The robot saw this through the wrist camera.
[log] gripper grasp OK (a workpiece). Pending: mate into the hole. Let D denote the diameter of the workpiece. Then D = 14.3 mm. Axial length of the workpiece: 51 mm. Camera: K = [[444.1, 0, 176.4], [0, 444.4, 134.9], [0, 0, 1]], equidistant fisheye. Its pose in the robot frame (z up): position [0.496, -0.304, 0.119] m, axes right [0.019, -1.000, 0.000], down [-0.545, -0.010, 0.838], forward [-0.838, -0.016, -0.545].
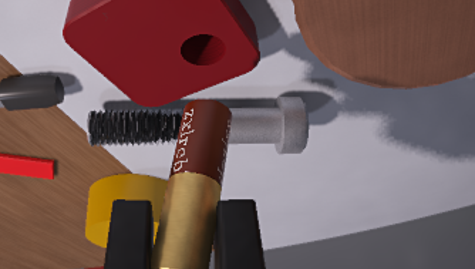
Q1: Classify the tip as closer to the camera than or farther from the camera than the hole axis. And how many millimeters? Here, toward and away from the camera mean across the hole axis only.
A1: 2.5 mm closer
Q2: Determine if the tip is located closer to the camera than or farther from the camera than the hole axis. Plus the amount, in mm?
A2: 2.5 mm closer
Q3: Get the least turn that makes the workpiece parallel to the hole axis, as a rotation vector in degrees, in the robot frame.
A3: [11, -1, 0]
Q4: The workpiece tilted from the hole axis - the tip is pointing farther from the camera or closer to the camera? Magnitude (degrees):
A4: 2 degrees farther
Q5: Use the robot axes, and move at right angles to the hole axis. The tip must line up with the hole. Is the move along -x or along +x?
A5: -x
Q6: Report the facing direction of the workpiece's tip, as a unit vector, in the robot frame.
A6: [-0.01, -0.18, -0.98]
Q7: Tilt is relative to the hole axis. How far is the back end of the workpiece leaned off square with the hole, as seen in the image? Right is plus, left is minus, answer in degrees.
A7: -10°
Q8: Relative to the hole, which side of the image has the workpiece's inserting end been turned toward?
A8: Right
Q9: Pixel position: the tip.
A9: (208, 113)
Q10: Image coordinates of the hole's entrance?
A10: (203, 50)
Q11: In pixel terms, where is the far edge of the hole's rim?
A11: (204, 65)
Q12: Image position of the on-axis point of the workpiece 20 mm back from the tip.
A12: (197, 172)
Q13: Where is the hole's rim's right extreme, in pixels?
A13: (225, 49)
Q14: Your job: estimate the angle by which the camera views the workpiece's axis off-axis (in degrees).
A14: 53
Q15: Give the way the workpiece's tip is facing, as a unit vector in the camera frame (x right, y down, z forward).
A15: [0.18, -0.82, 0.55]
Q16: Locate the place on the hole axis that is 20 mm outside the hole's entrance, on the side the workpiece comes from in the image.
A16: (205, 97)
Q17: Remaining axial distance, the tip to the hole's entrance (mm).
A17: 27.9 mm
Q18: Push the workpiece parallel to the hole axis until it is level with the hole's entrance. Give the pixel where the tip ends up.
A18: (204, 45)
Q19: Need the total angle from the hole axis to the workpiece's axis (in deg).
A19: 11
